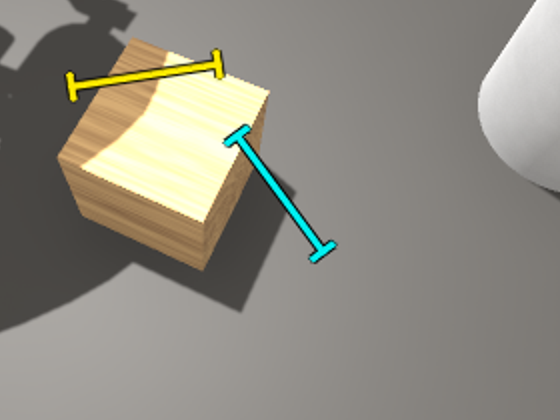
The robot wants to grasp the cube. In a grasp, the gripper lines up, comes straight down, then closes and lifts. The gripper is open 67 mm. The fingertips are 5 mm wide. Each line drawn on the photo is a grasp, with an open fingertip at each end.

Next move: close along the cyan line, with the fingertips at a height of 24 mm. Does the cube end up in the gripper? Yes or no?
No
